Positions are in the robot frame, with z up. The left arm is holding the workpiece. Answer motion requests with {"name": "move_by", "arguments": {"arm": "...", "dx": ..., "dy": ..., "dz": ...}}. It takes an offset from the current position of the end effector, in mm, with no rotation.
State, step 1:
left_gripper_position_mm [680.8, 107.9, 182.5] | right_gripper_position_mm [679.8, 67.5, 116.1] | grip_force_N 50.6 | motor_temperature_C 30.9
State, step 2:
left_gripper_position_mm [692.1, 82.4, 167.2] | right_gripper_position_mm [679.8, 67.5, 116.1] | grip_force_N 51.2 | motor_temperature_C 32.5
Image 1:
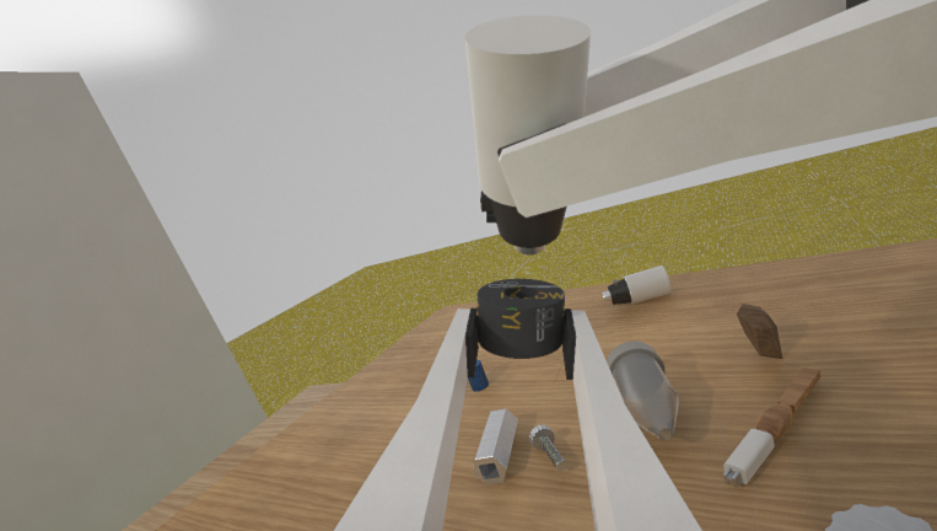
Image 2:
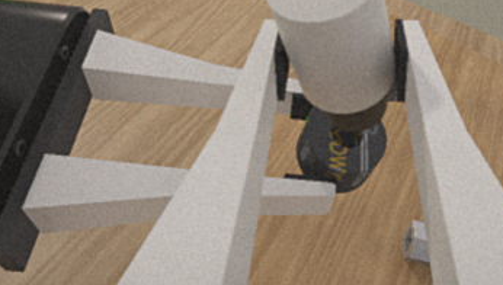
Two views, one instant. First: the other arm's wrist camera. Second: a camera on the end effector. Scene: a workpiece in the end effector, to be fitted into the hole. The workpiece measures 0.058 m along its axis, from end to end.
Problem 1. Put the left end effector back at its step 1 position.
{"name": "move_by", "arguments": {"arm": "left", "dx": -11.3, "dy": 25.5, "dz": 15.3}}
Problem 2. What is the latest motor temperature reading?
32.5 C
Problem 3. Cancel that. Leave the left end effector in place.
{"name": "move_by", "arguments": {"arm": "left", "dx": 0.0, "dy": 0.0, "dz": 0.0}}
